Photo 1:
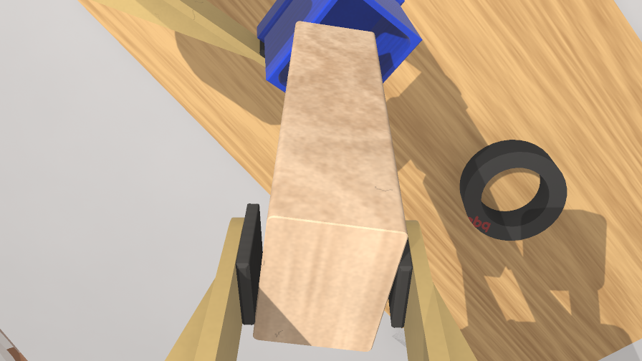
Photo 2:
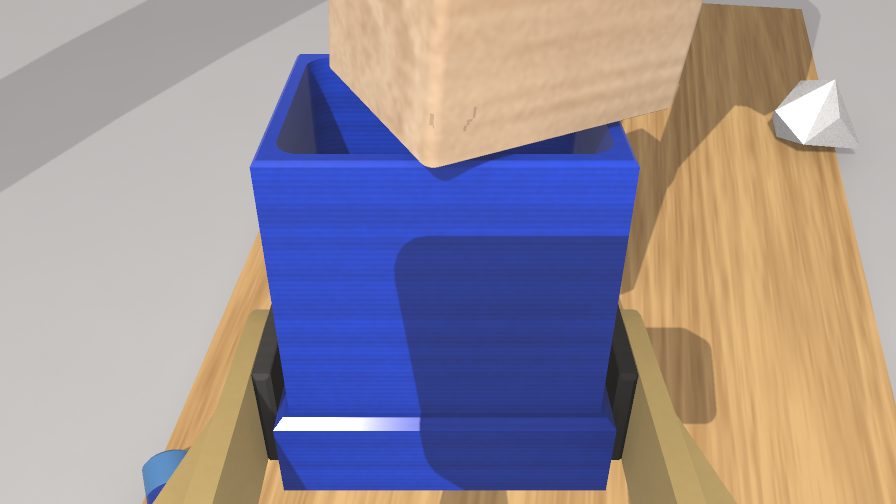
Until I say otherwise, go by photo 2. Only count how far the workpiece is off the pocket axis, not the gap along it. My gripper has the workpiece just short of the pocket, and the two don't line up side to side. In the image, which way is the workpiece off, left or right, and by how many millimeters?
Right, 5 mm
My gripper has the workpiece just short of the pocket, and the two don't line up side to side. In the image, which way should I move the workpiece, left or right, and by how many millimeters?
Left, 5 mm
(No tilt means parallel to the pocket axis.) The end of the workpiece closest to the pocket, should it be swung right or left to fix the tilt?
It should be swung right.
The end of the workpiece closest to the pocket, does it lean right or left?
It leans left.
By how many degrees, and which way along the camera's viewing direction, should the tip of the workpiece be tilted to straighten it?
5° toward the camera
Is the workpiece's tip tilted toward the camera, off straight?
No.
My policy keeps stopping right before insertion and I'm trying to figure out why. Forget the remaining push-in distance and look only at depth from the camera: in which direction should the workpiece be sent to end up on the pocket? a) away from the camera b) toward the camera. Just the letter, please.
a
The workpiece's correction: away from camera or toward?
Away from the camera.
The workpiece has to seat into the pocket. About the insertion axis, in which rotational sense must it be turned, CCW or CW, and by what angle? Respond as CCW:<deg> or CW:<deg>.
CW:30
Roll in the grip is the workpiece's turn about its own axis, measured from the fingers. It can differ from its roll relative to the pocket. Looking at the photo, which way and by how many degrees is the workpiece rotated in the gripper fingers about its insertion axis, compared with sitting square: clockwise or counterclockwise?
clockwise, 8°
